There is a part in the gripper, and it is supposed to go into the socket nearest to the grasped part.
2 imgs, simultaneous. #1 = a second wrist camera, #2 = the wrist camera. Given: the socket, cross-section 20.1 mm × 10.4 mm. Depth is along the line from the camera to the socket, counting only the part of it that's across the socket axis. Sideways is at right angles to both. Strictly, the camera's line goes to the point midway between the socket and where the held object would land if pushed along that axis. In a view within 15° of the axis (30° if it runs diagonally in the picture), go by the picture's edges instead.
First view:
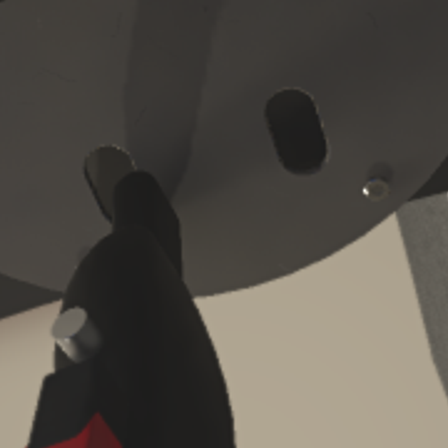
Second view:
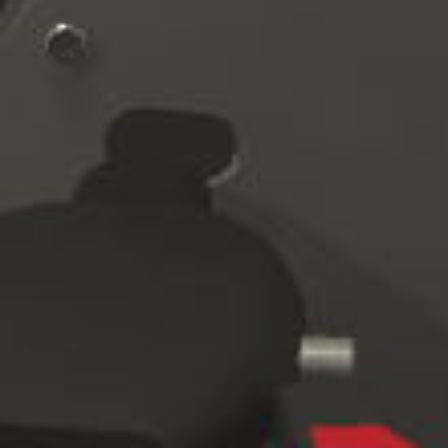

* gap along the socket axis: 2 mm
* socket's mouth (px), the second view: (172, 147)
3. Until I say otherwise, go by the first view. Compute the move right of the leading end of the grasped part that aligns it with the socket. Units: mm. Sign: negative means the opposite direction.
-7
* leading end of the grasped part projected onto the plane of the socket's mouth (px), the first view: (147, 191)
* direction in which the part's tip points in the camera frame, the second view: [0.18, -0.23, 0.96]
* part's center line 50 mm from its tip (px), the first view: (149, 364)
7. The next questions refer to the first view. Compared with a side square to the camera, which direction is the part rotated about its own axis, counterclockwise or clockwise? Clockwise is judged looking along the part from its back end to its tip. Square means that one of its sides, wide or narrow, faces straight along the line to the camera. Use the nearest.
counterclockwise
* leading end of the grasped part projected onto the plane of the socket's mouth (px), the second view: (145, 183)
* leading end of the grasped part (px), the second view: (147, 187)
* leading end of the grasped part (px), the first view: (146, 196)
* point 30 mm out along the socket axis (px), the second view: (199, 209)
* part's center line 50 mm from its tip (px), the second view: (111, 307)
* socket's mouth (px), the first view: (117, 187)
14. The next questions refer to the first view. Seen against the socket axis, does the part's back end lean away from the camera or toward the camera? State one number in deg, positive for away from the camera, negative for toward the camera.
+9
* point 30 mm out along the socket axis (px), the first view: (102, 256)
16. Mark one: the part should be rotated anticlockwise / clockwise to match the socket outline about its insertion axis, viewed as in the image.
clockwise
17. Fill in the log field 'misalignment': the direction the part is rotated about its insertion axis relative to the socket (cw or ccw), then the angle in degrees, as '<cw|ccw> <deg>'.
ccw 5
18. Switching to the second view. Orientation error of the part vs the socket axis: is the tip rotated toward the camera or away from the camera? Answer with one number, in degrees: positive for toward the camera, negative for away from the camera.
-4
